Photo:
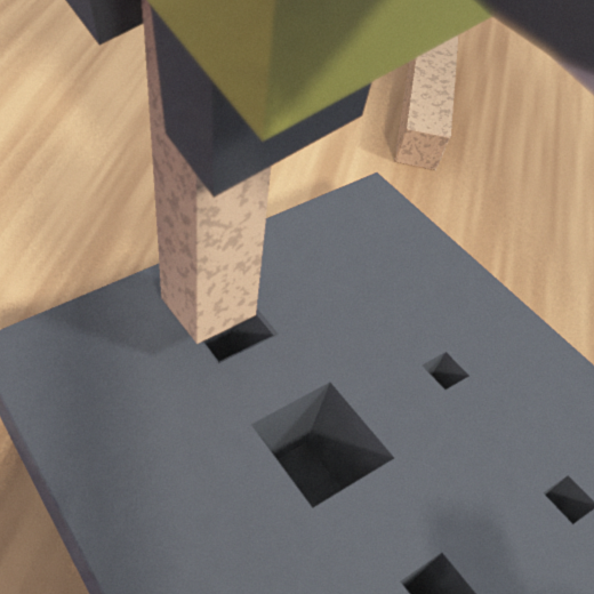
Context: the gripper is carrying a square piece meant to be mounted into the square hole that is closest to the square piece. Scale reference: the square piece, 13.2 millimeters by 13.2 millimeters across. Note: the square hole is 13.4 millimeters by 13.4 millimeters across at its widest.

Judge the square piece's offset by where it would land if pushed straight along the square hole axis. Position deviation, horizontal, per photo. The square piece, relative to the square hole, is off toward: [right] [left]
Left
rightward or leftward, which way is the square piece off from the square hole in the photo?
leftward
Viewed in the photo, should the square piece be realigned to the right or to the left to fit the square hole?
Right
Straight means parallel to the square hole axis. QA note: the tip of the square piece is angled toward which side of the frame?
Right
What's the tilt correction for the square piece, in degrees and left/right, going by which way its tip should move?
3.4° left
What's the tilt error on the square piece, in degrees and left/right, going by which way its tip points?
3.4° right
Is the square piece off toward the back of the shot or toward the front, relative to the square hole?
Toward the front
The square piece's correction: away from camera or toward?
Away from the camera.
